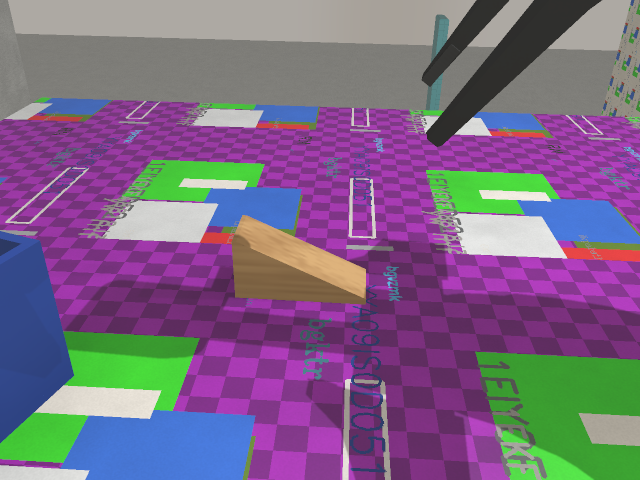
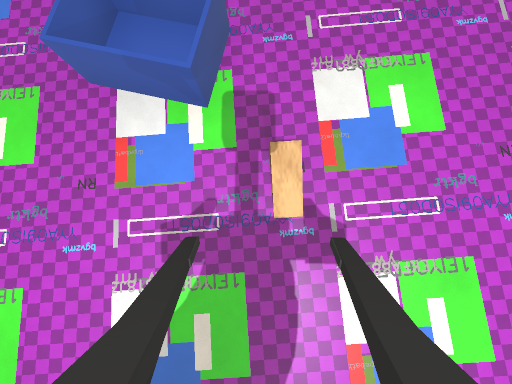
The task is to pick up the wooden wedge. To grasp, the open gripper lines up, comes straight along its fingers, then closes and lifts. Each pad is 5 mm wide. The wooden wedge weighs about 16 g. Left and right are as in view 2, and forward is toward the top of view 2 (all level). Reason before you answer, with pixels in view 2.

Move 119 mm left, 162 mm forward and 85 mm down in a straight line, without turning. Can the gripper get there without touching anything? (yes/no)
Path of the gripper's tip: [264, 240] to [140, 68]
Height above the table: 96 mm to 11 mm
After 167 mm, a finger hits the tray at [199, 88].
Answer: no
